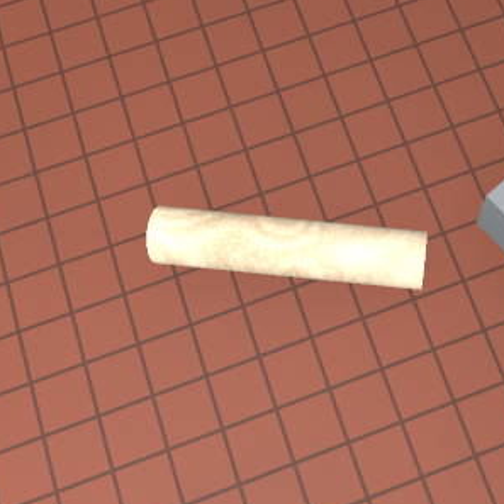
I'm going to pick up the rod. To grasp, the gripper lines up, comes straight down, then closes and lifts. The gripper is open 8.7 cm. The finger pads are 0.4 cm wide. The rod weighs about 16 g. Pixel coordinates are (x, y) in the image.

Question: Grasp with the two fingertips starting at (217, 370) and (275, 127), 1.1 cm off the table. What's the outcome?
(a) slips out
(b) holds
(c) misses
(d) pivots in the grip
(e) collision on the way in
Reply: b
